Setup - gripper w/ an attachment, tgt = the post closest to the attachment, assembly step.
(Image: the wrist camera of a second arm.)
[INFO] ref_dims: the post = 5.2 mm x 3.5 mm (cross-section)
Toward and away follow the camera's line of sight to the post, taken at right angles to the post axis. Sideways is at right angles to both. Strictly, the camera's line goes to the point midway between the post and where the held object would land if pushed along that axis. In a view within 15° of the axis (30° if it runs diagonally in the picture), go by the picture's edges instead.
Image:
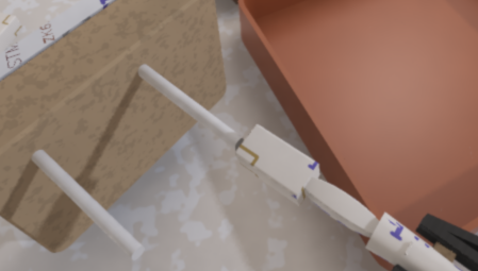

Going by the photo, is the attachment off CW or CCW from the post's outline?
It's off 10° CCW.

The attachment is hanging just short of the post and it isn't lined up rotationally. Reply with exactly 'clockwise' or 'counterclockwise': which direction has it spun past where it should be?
counterclockwise

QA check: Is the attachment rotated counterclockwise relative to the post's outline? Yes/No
Yes

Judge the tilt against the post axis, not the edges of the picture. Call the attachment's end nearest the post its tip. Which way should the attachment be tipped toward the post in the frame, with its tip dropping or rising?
rising

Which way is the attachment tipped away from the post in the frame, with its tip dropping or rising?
dropping

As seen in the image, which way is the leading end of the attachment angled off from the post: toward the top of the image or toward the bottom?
bottom

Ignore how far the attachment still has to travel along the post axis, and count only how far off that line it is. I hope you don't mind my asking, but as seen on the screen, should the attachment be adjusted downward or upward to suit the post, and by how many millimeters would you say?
Downward, 1.4 mm

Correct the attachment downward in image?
Yes
